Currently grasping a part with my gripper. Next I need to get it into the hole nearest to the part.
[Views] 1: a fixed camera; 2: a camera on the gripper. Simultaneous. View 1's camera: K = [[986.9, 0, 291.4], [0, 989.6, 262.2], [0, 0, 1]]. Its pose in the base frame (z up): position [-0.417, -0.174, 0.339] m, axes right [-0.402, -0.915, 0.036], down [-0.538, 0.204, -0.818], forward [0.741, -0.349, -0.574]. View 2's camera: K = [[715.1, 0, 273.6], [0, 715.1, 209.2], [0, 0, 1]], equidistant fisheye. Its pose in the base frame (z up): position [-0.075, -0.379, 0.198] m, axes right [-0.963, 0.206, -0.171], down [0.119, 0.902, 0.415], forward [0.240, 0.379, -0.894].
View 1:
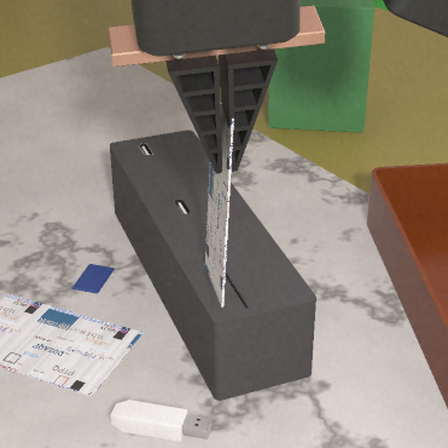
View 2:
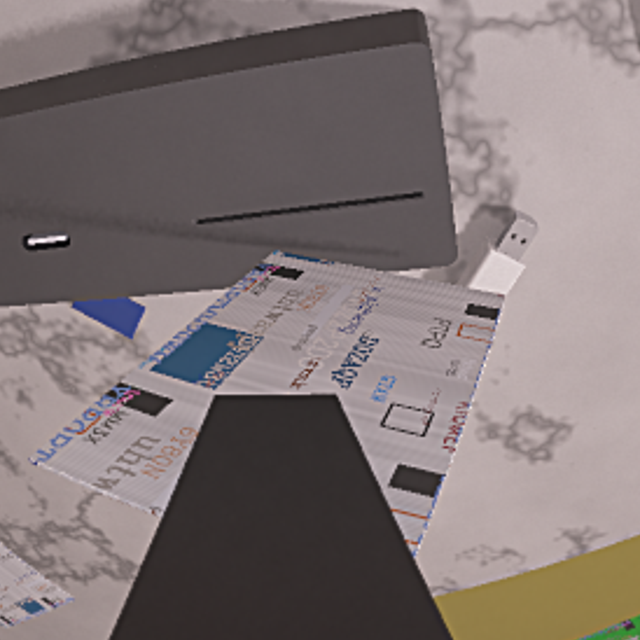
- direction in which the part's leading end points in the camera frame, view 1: [-0.07, 0.94, 0.34]
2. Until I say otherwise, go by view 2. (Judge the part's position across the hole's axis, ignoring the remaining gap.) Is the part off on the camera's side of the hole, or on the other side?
the other side
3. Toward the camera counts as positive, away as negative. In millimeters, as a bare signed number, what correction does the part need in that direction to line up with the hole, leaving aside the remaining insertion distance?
7.1
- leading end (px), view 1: [213, 285]
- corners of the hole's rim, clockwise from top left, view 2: [198, 220], [416, 193], [417, 198], [199, 224]
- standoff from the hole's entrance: 10.1 mm
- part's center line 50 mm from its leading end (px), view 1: [218, 183]
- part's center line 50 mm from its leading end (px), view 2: [301, 388]
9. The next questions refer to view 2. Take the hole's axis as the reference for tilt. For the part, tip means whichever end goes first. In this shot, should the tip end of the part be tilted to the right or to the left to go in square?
It should be tilted to the left.
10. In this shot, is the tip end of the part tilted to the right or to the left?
It's tilted to the right.
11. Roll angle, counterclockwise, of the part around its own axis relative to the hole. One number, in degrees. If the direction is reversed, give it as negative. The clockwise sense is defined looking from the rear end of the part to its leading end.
-12
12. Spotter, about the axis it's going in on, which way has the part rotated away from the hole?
Clockwise
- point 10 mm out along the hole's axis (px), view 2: [298, 228]
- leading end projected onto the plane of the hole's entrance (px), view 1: [213, 302]
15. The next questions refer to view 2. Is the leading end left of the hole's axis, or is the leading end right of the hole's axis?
right
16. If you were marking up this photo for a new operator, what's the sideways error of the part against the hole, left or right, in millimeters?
Right, 20.9 mm
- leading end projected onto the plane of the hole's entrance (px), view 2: [387, 252]
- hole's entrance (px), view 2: [304, 209]
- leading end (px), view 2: [386, 273]
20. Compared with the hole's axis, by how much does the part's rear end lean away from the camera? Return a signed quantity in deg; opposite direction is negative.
-4
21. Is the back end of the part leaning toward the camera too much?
Yes
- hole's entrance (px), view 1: [227, 276]
